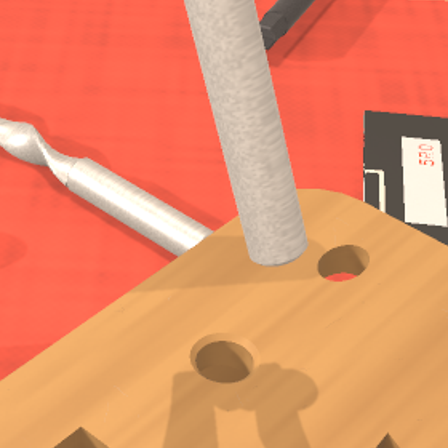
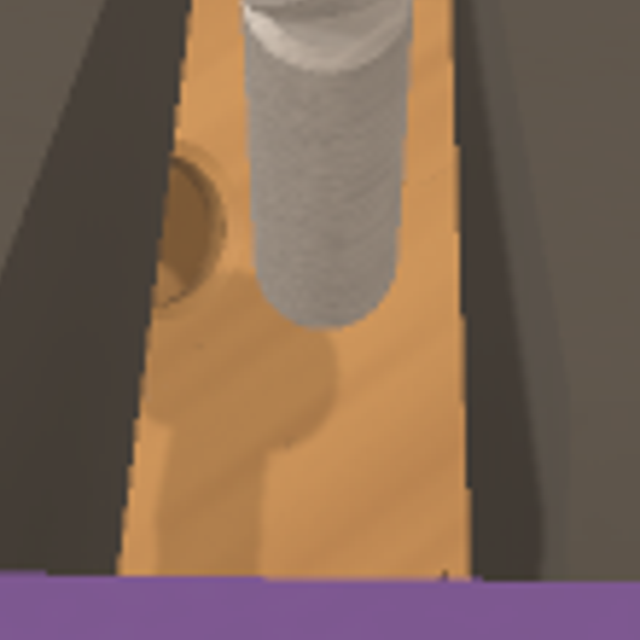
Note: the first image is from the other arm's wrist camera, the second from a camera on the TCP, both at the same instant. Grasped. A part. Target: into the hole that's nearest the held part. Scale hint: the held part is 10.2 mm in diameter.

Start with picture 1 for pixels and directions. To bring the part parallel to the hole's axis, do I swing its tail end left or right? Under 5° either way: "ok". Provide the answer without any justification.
right
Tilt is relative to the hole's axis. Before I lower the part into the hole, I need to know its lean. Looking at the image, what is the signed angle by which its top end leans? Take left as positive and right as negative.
18°
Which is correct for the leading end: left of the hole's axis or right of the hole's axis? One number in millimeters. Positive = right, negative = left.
8
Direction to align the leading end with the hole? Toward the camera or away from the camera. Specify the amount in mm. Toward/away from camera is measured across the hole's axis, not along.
1 mm away
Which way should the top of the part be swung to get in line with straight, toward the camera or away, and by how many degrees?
Toward the camera, 11°
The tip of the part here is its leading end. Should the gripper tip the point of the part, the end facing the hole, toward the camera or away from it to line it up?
Away from it
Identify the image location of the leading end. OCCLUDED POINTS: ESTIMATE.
(279, 254)
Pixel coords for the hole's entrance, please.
(225, 357)
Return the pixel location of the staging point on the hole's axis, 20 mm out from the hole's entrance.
(232, 279)
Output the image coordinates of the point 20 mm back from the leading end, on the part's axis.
(254, 148)
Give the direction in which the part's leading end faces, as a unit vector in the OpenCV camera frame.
[0.26, 0.81, 0.52]
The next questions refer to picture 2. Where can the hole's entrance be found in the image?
(159, 227)
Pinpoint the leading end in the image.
(325, 259)
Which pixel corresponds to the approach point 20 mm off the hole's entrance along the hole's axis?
(210, 213)
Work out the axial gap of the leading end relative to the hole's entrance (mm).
27
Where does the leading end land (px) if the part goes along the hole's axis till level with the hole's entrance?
(244, 273)
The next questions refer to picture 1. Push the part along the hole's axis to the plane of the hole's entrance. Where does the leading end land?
(264, 364)
